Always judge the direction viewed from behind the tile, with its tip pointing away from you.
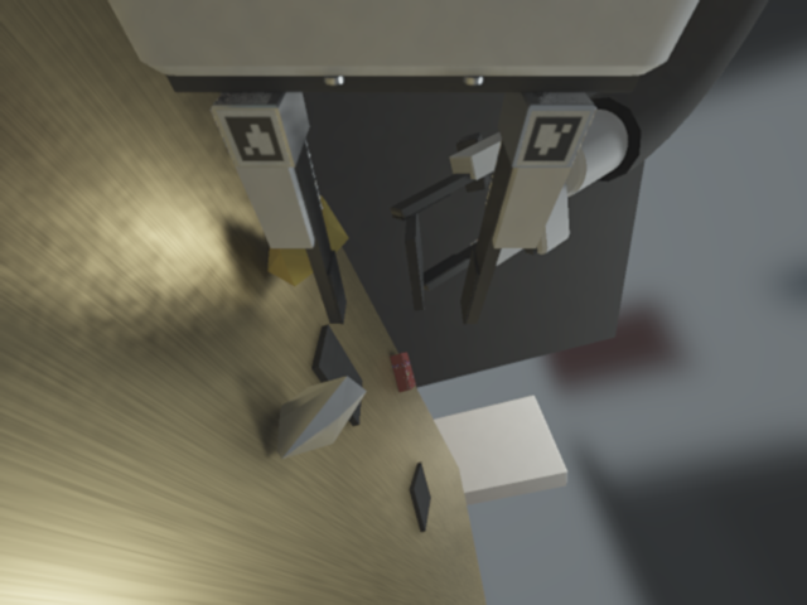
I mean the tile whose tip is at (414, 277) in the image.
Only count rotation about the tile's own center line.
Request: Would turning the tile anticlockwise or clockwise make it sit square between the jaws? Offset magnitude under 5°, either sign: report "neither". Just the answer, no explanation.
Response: clockwise
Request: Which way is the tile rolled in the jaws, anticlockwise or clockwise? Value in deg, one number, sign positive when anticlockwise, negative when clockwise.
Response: 11.0
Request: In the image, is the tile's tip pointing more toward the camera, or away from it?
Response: toward
